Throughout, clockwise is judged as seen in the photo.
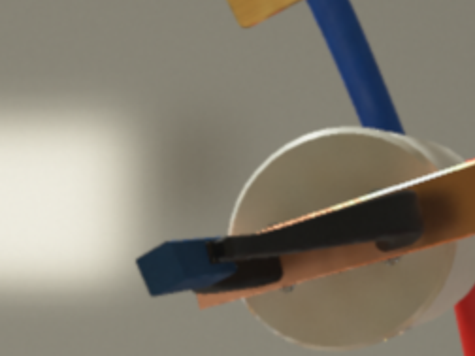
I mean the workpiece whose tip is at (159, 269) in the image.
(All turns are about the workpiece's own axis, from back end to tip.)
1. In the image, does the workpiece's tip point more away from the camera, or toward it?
toward
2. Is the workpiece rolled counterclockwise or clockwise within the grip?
counterclockwise
